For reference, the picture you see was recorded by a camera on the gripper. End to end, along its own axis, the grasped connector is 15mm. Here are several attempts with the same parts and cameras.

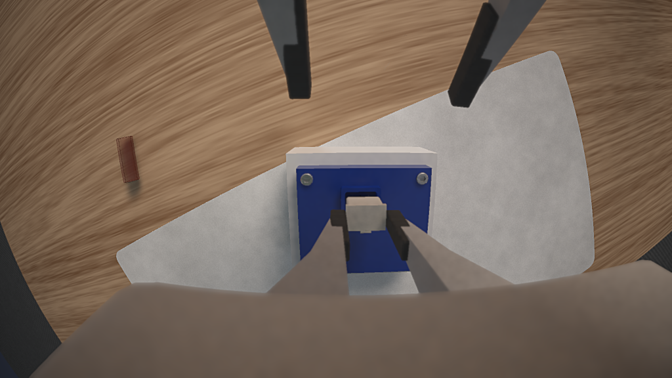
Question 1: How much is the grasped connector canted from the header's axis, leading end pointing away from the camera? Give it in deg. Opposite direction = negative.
0

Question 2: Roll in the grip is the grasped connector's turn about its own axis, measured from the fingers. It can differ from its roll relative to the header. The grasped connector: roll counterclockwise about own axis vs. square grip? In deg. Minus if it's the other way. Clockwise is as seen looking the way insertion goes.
1
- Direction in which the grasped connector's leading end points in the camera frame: [-0.01, -0.24, 0.97]

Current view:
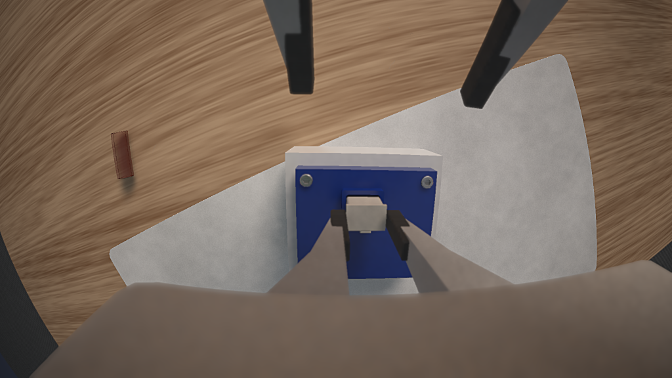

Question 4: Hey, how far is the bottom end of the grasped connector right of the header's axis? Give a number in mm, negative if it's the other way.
-0.1

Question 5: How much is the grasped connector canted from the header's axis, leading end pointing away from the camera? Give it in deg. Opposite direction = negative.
0

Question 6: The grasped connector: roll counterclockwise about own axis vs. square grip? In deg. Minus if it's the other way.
0
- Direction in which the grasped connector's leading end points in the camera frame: [-0.01, -0.24, 0.97]

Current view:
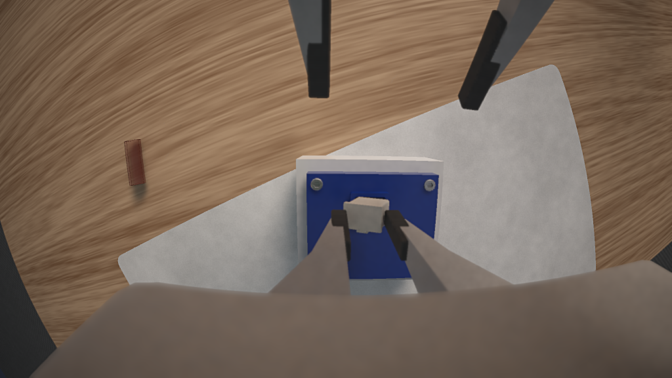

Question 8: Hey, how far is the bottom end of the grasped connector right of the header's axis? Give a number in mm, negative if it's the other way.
-0.2

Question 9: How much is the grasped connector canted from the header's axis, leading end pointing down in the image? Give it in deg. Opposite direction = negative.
-1

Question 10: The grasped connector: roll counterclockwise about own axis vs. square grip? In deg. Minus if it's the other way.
0
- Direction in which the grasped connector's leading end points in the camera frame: [0.42, -0.18, 0.89]

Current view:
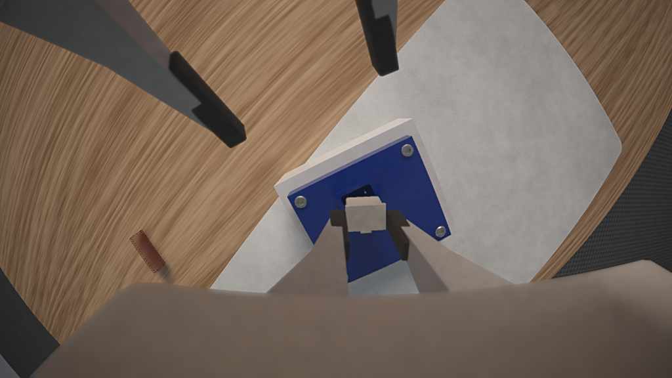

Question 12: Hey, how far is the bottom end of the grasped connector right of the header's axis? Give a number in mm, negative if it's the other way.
0.4

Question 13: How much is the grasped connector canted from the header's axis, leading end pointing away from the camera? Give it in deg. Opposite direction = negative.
0

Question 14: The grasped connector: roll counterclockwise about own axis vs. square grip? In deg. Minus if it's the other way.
3
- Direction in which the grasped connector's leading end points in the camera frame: [-0.01, -0.24, 0.97]

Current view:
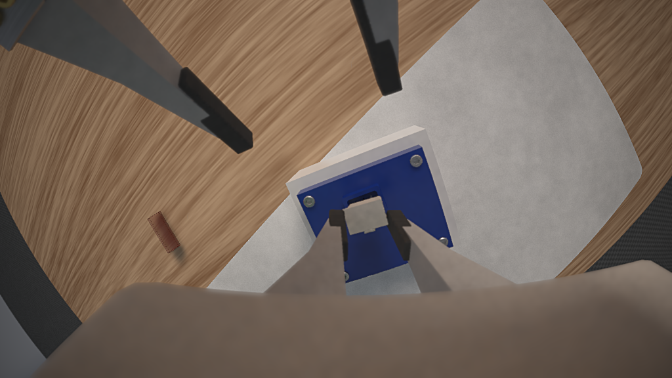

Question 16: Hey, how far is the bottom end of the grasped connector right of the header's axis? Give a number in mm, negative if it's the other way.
1.3

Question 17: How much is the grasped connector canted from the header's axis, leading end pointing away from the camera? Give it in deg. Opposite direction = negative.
9

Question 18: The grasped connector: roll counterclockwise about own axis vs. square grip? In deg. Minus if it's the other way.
18
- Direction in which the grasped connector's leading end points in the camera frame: [0.18, -0.11, 0.98]

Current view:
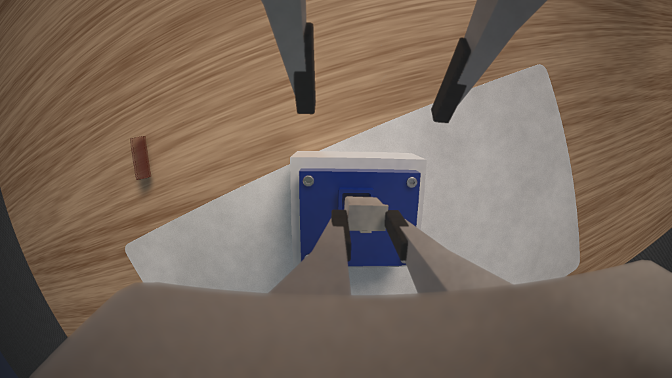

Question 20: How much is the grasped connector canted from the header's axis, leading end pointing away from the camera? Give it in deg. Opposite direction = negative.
-2

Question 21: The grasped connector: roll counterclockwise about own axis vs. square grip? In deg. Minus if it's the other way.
-3
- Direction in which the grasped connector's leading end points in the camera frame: [-0.12, -0.24, 0.96]

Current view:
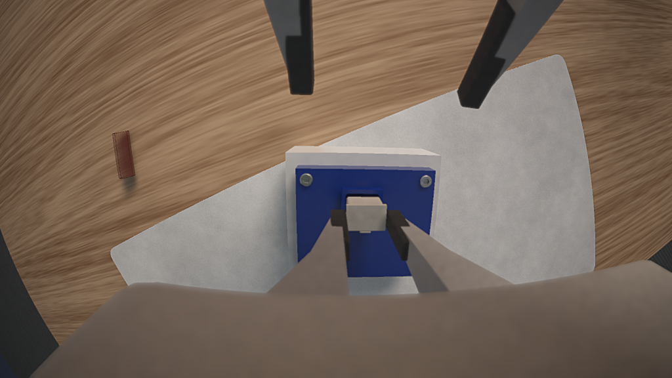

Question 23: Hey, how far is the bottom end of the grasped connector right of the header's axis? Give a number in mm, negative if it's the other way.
0.0

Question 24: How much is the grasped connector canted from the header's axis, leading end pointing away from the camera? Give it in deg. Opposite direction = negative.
0

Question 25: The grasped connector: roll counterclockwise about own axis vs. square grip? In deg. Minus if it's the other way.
0
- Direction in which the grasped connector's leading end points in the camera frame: [-0.01, -0.24, 0.97]

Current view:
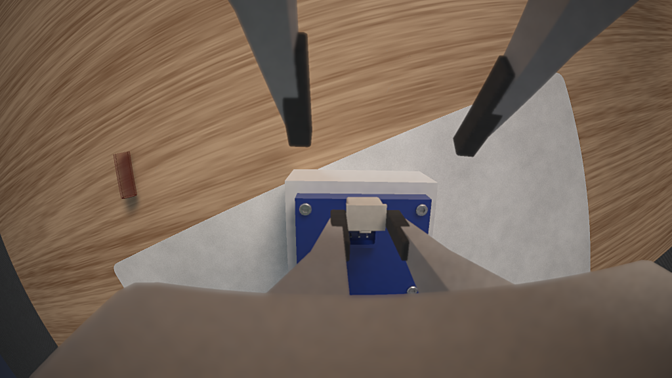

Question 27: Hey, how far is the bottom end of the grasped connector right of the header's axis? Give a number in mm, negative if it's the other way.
4.7

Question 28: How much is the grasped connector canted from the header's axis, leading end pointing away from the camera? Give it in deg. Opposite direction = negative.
0

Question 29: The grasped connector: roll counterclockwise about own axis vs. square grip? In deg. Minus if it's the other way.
0
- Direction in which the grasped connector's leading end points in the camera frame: [-0.02, -0.23, 0.97]
